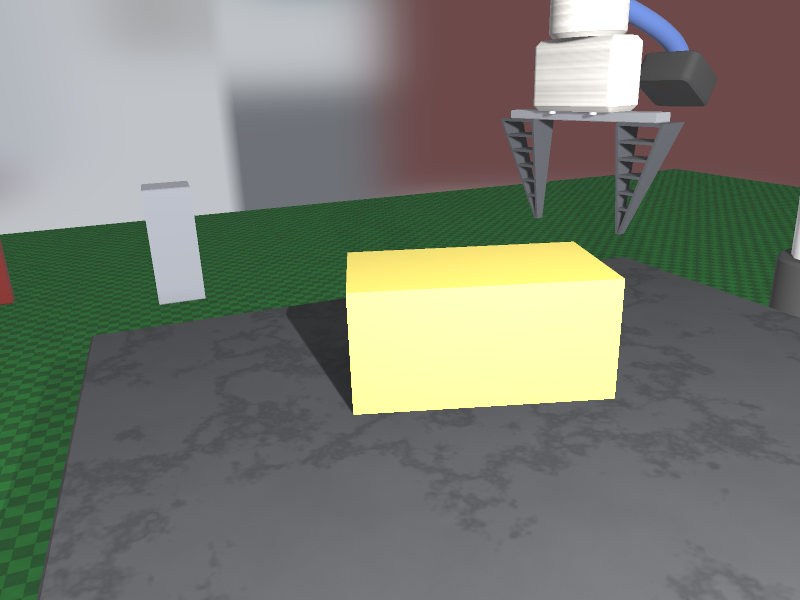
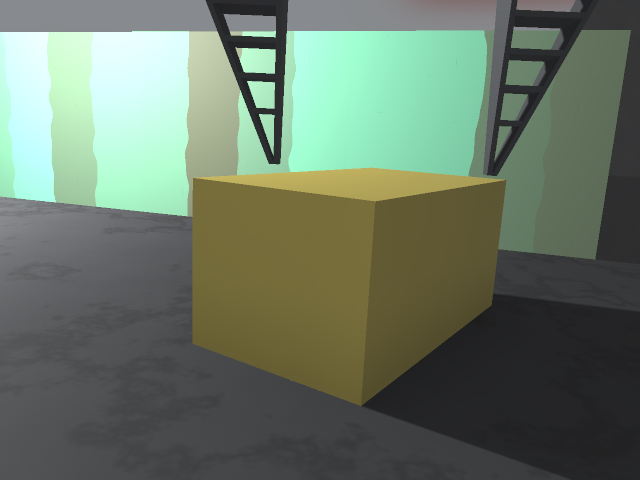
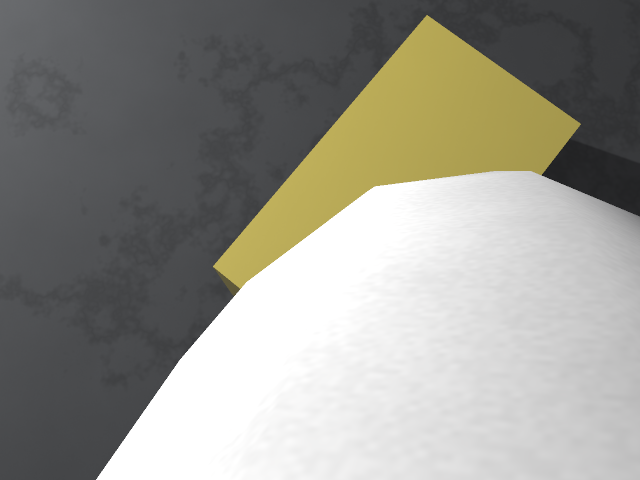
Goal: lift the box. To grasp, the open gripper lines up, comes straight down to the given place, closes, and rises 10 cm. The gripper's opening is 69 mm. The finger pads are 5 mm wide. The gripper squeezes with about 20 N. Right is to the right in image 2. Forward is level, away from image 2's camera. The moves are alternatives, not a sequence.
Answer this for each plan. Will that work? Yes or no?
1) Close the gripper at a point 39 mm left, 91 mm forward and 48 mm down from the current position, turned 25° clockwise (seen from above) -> No
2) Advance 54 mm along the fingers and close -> No
